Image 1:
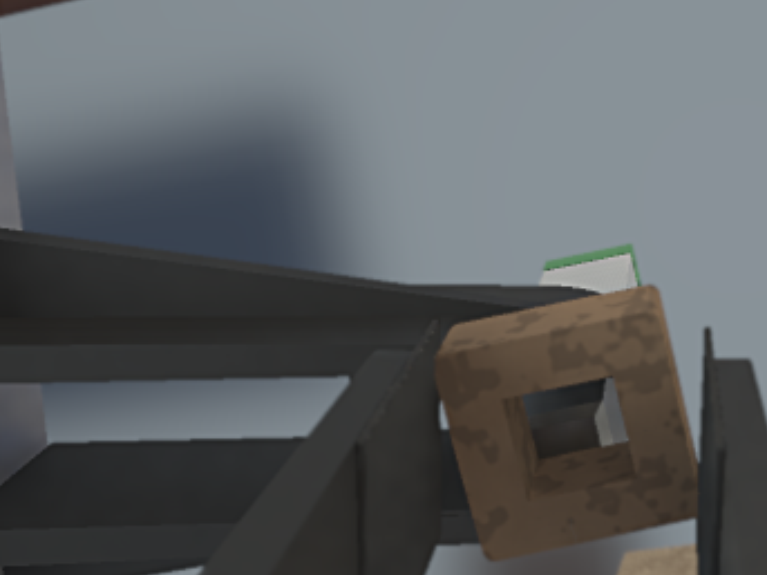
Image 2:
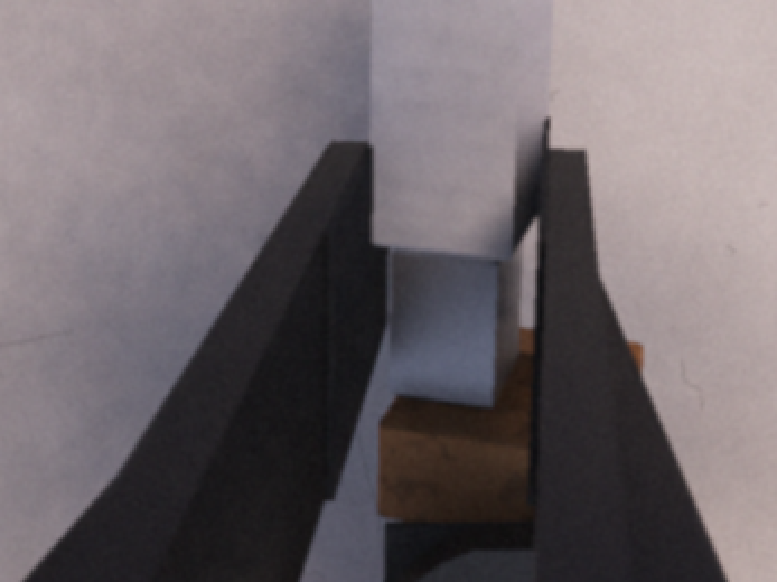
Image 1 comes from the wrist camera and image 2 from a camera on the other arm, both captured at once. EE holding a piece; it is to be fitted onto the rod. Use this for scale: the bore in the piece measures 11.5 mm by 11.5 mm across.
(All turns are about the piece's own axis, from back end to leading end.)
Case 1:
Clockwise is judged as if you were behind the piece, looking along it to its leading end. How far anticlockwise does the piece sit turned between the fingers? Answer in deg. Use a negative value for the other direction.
13.9
